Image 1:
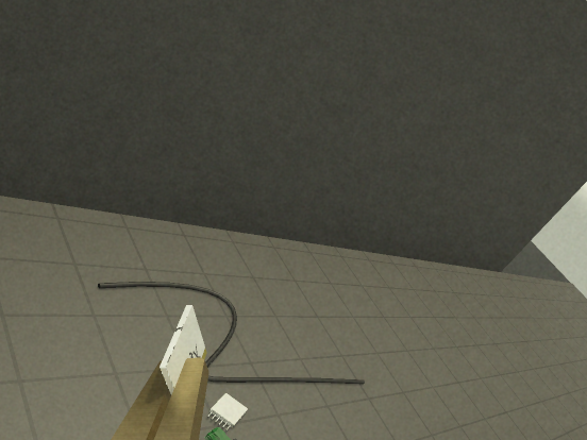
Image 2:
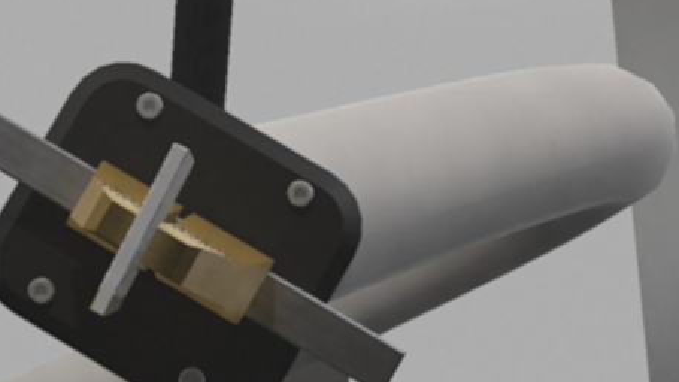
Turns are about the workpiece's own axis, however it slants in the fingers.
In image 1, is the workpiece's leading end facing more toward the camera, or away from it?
Away
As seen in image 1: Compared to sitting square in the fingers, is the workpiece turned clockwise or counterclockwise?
Clockwise
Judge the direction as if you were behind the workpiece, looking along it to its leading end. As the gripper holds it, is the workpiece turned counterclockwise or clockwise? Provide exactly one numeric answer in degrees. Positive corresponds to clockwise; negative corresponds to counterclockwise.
+3
